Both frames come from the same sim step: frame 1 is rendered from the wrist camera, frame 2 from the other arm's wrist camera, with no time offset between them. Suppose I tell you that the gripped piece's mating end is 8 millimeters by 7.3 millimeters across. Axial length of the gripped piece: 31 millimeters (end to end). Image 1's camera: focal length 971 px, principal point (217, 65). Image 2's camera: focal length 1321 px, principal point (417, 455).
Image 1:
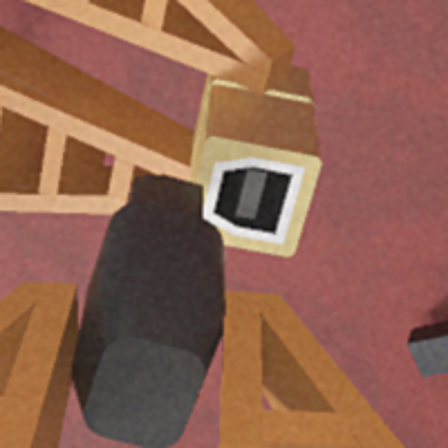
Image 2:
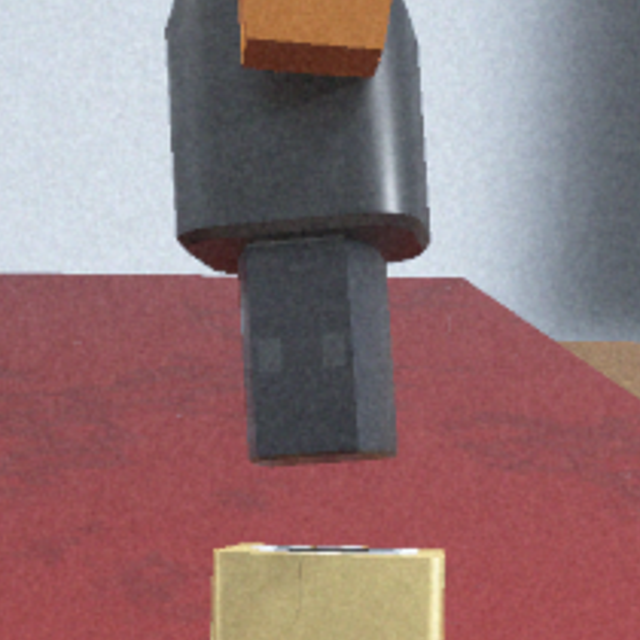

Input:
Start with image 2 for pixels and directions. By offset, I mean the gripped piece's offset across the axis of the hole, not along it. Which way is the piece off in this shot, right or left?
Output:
It's off to the left.

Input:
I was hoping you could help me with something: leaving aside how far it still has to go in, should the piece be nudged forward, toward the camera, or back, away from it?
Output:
back

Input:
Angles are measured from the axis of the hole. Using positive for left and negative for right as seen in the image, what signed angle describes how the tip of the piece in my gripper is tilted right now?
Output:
-5°

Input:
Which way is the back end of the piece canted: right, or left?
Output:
It's canted left.

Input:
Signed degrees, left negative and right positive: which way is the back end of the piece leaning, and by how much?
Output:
-5°

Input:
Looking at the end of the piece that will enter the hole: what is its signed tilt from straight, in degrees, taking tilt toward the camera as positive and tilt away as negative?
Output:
2°

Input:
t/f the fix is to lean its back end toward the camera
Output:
true
